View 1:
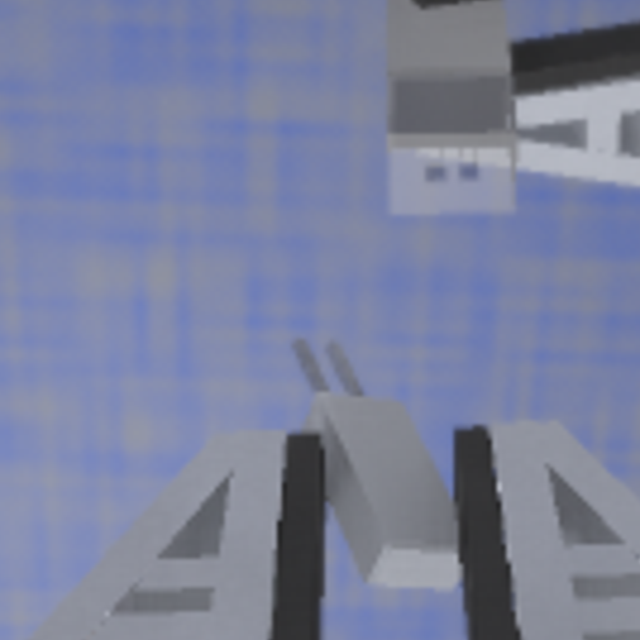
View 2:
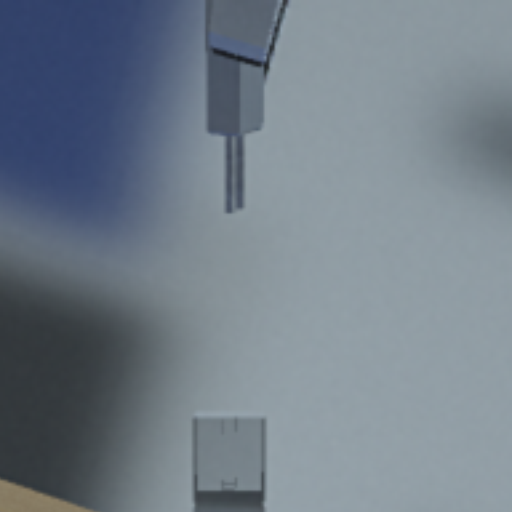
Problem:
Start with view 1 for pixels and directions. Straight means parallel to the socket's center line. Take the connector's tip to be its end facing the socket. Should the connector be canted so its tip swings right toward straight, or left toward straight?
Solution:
Right

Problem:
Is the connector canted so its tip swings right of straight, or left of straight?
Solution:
Left

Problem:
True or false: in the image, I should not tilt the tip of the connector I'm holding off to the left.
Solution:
True

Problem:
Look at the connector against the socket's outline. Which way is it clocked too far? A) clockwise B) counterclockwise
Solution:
A

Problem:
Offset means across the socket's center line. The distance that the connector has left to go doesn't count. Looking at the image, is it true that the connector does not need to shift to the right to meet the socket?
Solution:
No

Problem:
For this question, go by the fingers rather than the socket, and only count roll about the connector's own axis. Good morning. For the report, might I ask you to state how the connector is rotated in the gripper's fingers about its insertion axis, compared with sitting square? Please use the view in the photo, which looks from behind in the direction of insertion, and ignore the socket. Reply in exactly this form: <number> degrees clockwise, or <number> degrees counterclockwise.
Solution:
24 degrees clockwise
